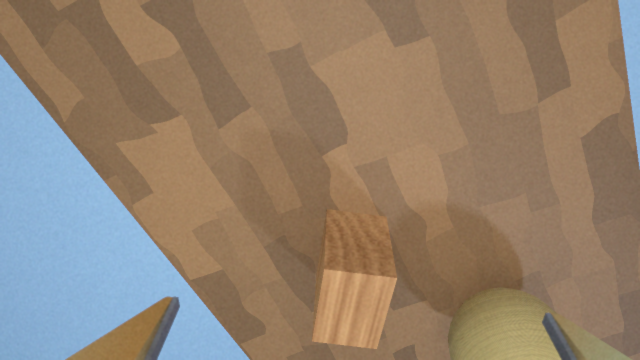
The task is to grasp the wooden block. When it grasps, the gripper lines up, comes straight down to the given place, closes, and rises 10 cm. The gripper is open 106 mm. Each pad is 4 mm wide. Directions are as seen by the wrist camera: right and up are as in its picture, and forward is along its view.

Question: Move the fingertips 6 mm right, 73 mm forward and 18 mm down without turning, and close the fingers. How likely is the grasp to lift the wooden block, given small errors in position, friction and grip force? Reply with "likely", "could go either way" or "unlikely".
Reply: could go either way

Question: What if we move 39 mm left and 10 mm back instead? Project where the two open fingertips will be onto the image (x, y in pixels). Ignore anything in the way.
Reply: (25, 311) and (417, 328)

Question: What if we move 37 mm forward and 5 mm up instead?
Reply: (211, 260) and (491, 271)

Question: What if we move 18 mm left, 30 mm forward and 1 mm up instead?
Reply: (159, 273) and (449, 285)

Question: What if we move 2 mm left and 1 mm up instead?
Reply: (172, 296) and (535, 312)
